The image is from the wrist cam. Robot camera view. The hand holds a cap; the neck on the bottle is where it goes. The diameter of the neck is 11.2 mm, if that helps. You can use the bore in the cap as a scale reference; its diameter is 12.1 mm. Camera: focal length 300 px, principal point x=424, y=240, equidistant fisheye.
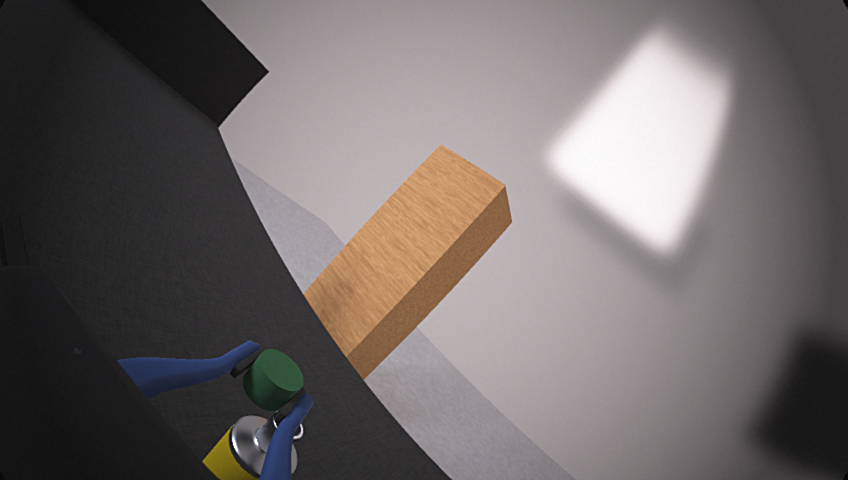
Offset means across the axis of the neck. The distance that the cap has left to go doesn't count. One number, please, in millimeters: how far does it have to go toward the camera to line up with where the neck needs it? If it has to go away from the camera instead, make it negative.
+3 mm

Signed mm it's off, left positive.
13 mm

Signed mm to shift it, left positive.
-13 mm

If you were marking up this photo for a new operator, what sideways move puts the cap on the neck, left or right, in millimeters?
Right, 13 mm
